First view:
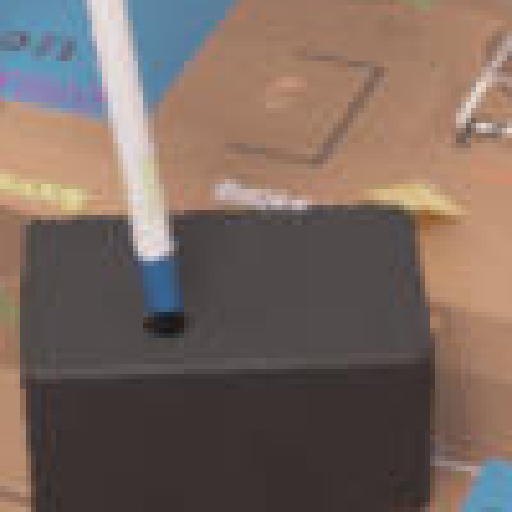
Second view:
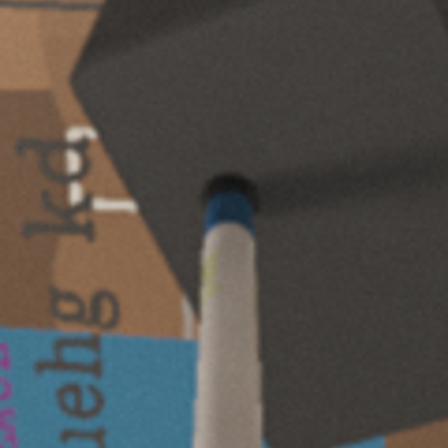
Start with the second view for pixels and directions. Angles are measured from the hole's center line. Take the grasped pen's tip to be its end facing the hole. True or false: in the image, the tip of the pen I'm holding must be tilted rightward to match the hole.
True
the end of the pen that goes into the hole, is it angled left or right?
left
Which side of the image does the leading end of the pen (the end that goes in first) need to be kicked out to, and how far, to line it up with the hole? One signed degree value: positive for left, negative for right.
-4°
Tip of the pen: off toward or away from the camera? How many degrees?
Away, 11°
